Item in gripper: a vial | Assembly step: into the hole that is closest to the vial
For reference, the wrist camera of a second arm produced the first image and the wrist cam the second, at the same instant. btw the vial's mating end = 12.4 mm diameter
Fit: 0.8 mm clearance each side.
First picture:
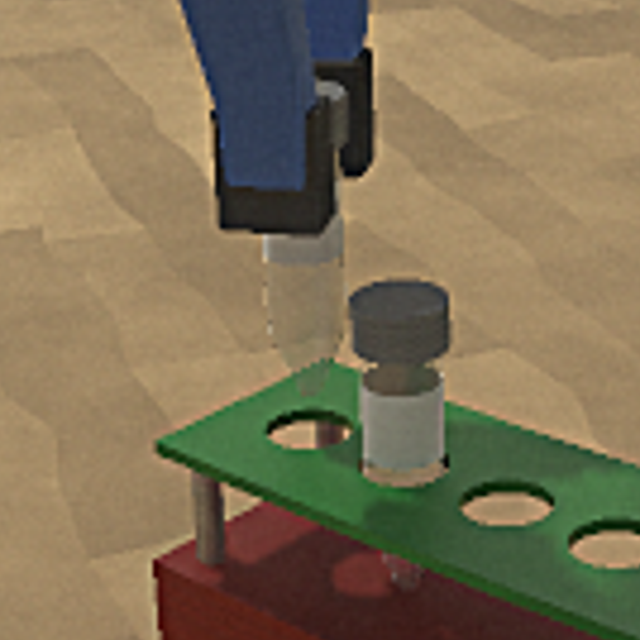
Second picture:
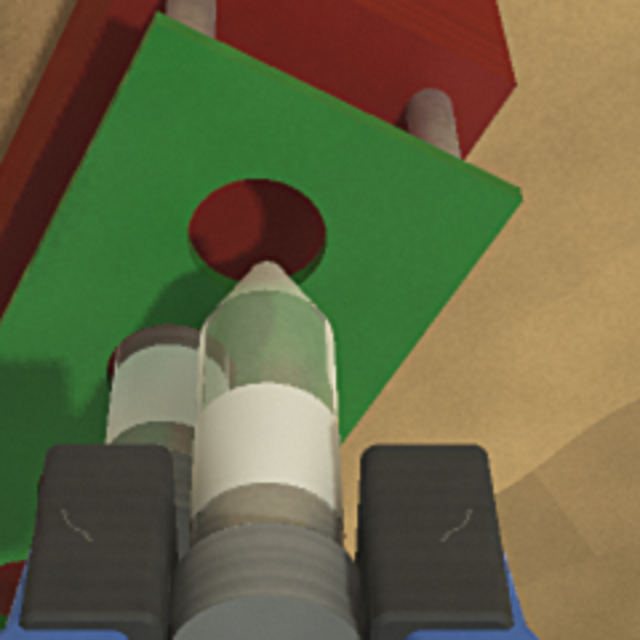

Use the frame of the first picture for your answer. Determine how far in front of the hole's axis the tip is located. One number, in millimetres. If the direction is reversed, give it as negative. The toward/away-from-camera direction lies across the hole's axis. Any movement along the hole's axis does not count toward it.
-1

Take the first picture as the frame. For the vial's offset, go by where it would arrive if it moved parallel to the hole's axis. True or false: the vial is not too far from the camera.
False
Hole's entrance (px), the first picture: [309, 428]
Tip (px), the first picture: [310, 392]
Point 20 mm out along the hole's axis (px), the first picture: [304, 314]
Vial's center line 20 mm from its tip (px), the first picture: [304, 276]
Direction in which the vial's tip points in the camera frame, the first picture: [0.04, 0.97, 0.24]
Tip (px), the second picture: [266, 275]
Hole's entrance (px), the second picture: [257, 239]
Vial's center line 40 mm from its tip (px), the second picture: [266, 569]
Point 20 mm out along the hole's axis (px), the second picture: [256, 363]
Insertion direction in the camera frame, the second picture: [0.00, -0.69, 0.73]
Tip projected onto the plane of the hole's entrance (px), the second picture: [266, 240]
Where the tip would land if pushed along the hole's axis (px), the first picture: [311, 426]
